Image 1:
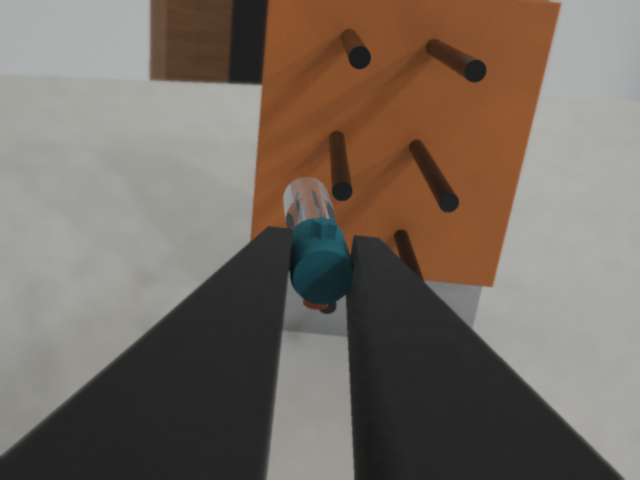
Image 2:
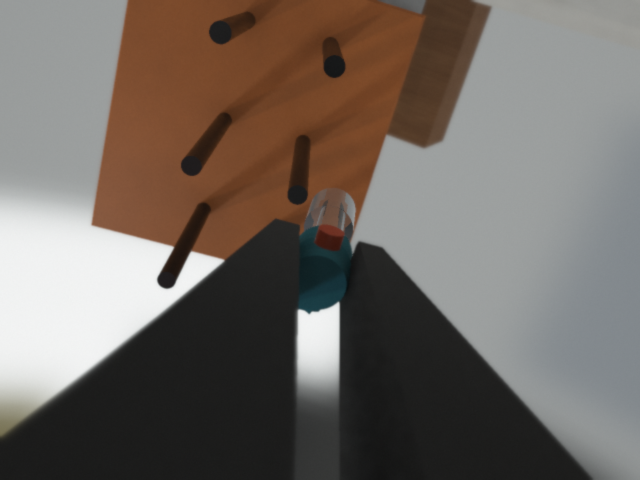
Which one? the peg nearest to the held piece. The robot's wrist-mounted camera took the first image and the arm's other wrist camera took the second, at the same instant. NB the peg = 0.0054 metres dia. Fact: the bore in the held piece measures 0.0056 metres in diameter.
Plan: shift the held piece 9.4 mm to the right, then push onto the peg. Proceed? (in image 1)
No. Tilt the held piece's back end 5° to the left, pivoting on its leading end. Then make that move, and guide it straight on.
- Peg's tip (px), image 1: [342, 191]
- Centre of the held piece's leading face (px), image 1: [306, 198]
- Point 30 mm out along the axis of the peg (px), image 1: [346, 233]
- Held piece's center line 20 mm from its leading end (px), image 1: [312, 227]
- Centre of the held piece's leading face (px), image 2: [332, 209]
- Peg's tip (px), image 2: [297, 195]
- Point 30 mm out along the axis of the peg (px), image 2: [293, 236]
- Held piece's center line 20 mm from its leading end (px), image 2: [326, 236]
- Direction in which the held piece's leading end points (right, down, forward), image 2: [0.09, -0.35, 0.93]
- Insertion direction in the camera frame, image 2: [0.00, -0.37, 0.93]
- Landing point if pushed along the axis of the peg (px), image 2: [332, 201]
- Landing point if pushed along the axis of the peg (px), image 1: [306, 190]
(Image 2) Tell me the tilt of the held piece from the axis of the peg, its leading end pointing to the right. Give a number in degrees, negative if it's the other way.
5
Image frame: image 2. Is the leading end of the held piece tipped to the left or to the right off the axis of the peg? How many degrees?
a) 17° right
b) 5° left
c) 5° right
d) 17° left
c
